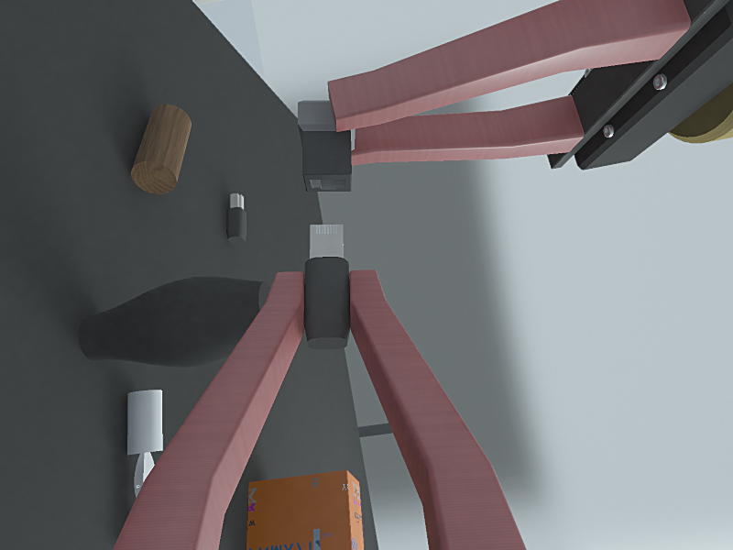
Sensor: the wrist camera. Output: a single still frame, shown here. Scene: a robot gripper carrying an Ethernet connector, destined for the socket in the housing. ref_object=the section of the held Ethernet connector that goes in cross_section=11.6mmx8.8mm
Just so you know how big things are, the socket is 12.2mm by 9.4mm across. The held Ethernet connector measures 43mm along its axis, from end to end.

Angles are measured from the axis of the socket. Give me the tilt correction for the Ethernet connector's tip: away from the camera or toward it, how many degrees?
Toward the camera, 14.0°

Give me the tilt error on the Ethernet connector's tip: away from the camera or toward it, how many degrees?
Away from the camera, 14.0°

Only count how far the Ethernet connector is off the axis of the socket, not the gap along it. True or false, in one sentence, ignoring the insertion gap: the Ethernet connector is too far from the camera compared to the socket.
True, it is too far from the camera.
